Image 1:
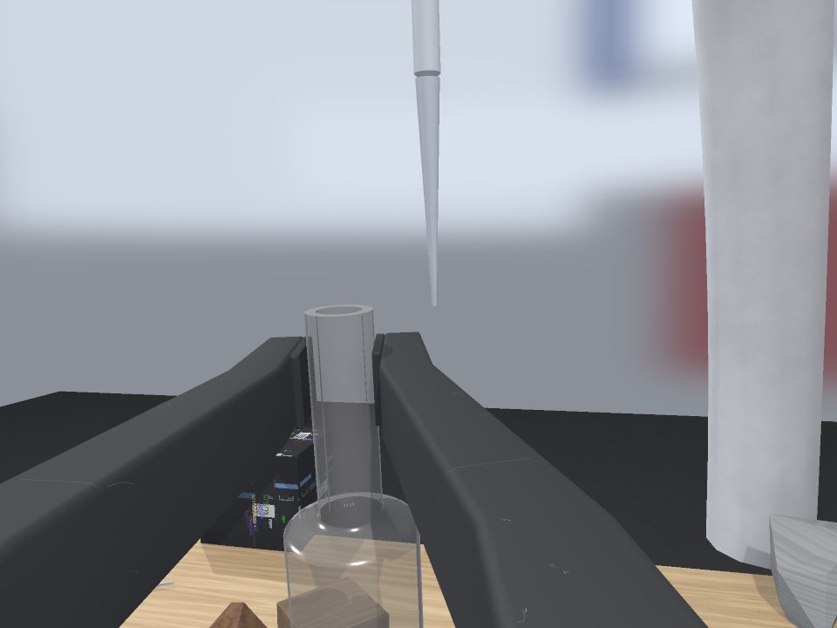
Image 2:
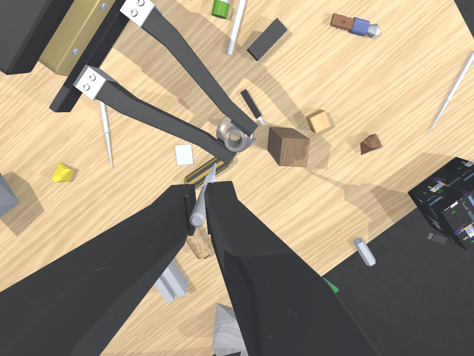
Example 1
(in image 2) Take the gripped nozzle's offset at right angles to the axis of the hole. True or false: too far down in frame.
True
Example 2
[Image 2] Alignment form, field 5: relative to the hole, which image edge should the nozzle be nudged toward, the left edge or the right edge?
Right edge
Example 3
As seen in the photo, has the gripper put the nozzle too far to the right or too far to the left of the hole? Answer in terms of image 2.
It has put it too far to the left.
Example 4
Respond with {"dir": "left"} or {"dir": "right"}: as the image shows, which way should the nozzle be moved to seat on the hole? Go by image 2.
{"dir": "right"}
